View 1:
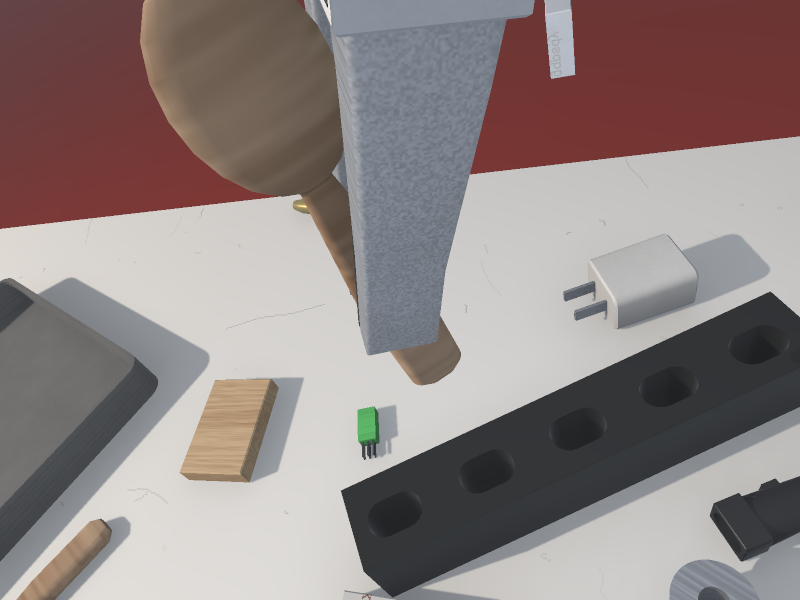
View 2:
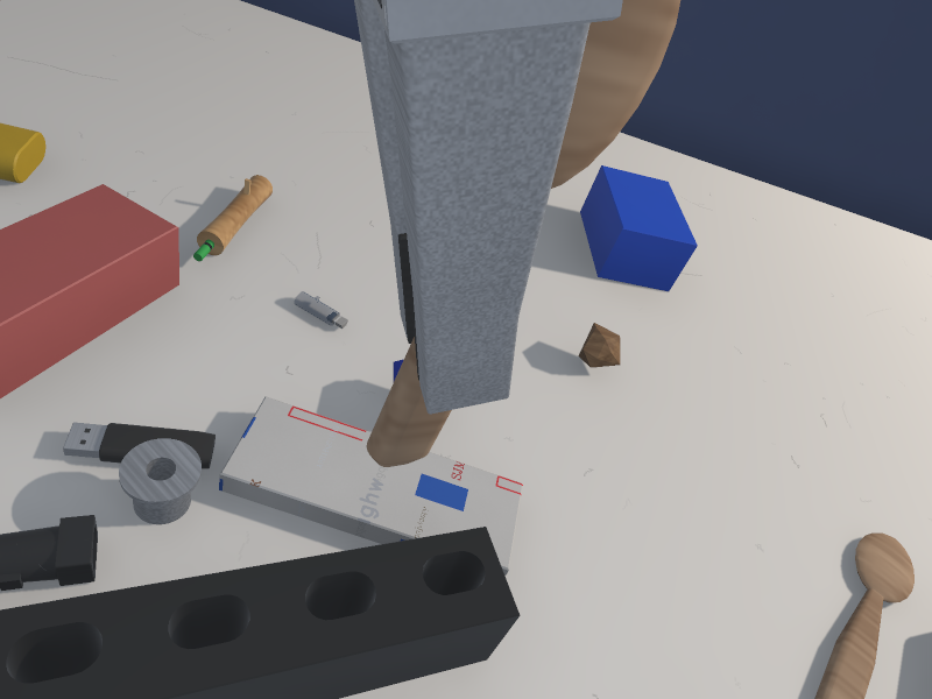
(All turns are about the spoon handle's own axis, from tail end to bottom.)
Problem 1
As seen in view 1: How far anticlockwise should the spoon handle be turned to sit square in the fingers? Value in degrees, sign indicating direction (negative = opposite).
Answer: -11
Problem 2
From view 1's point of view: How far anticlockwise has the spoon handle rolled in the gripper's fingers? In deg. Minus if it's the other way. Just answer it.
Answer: 11
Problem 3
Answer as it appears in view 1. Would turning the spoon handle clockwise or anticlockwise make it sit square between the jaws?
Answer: clockwise
